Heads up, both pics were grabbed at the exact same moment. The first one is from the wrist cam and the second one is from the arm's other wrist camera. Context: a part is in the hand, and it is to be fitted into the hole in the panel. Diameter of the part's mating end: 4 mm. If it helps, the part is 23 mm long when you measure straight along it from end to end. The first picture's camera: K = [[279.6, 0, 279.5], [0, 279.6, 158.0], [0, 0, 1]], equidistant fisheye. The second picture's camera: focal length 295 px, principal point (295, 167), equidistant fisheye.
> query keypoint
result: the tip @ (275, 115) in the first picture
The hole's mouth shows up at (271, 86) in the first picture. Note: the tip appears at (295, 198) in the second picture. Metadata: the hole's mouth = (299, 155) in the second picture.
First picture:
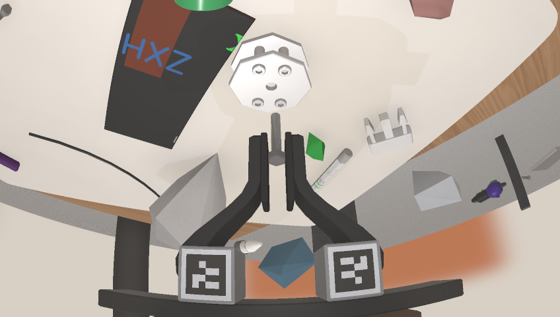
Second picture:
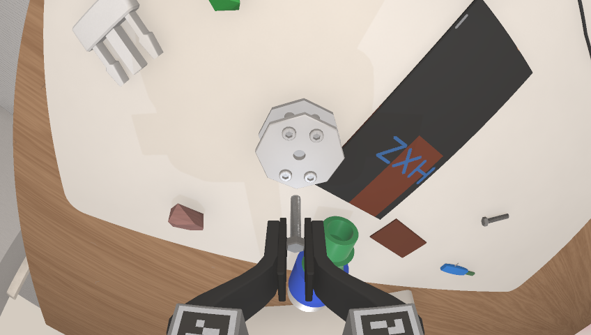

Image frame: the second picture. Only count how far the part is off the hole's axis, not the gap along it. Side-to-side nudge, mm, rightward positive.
1.6 mm
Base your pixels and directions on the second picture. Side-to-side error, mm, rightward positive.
-1.6 mm
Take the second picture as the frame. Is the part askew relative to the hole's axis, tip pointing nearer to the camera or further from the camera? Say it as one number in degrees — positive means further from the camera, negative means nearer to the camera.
-5
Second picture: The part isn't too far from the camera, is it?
Yes, it is.
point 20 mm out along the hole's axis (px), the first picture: (271, 118)
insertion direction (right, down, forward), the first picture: [-0.03, -0.86, 0.50]
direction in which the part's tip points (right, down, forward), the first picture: [-0.03, -0.82, 0.57]
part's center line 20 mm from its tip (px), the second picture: (295, 240)
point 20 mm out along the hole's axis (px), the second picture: (299, 184)
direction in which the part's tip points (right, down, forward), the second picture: [0.00, -0.67, 0.74]
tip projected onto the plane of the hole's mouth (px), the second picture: (295, 164)
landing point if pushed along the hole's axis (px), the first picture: (274, 79)
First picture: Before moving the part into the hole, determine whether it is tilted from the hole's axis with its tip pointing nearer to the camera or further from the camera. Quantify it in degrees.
further, 5°
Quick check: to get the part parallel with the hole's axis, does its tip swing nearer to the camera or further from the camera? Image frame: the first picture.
nearer
